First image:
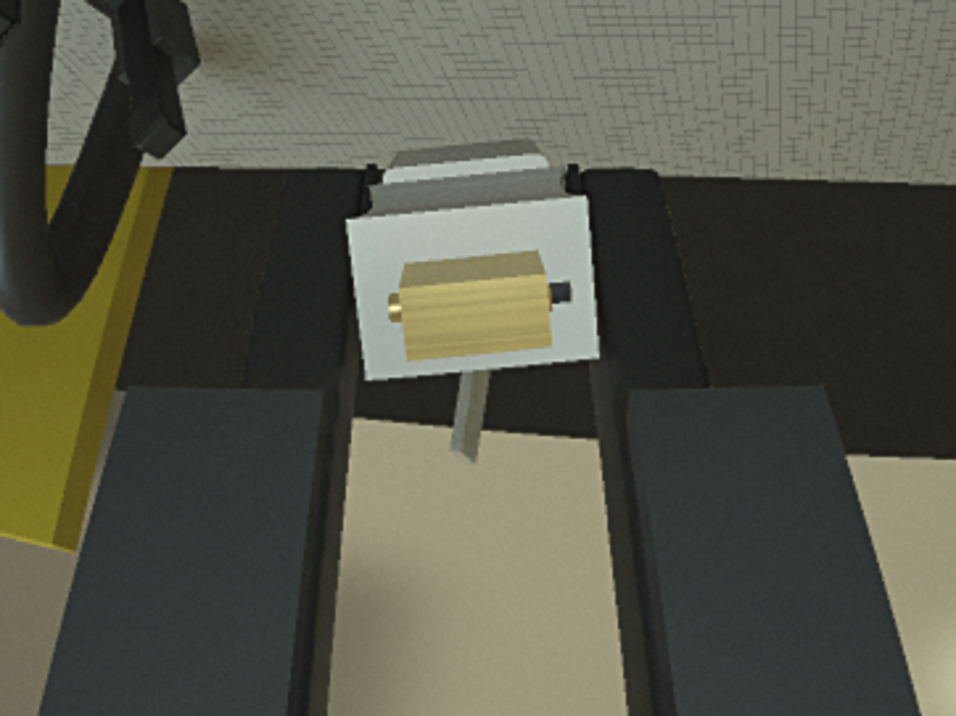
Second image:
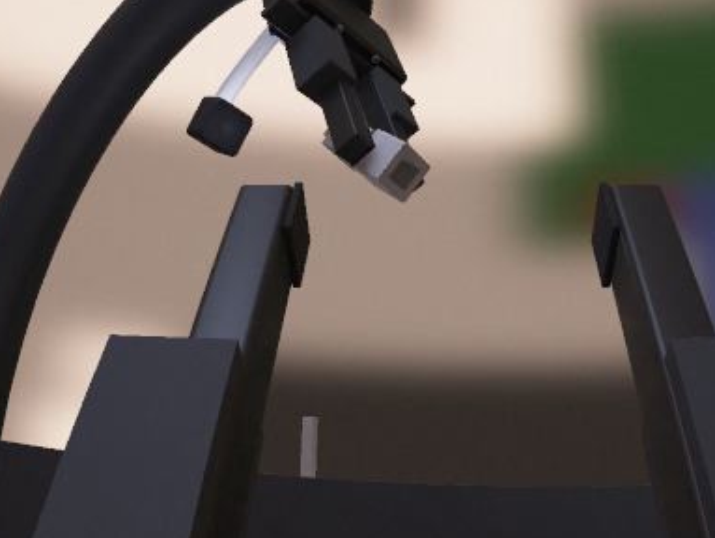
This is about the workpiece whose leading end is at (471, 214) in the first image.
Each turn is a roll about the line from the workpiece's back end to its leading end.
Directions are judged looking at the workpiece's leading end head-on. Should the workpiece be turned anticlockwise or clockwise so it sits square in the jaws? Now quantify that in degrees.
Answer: 6° anticlockwise
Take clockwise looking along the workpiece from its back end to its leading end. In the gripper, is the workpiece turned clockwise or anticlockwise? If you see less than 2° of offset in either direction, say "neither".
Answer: anticlockwise
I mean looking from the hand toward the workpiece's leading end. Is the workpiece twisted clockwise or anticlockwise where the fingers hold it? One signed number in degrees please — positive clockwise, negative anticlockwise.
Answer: -6
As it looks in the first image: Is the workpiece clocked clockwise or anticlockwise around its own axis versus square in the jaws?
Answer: anticlockwise
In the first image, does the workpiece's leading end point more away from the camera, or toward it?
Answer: away
